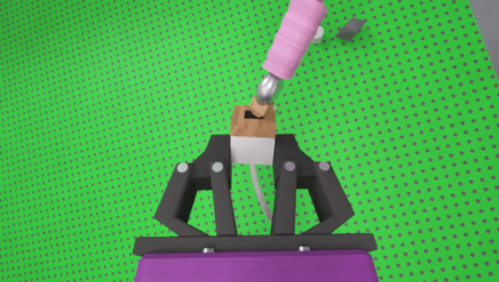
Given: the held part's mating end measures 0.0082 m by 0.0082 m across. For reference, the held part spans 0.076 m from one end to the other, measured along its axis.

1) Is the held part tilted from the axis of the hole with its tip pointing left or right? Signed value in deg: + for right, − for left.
-21

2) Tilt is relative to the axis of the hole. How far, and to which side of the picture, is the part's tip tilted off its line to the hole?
21° to the left

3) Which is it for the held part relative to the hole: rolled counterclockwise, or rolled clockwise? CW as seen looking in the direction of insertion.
clockwise

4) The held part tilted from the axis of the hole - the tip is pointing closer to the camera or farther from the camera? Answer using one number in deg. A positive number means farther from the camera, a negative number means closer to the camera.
0

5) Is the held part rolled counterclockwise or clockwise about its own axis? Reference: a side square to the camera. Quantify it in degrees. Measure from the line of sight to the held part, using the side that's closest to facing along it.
Can't tell exactly from this view: probably between 20° clockwise and 7° counterclockwise. A closer look or another angle would help.

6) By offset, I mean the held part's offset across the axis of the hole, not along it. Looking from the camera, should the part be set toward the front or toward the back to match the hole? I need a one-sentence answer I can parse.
It should be set toward the back.

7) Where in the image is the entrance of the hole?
(253, 114)

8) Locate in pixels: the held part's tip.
(257, 114)

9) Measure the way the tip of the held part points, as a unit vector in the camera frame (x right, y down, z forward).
[-0.38, 0.76, 0.53]

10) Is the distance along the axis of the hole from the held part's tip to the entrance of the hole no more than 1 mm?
yes

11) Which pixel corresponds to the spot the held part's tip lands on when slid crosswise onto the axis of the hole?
(253, 112)

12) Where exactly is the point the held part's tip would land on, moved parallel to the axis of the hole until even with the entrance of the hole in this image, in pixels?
(257, 116)
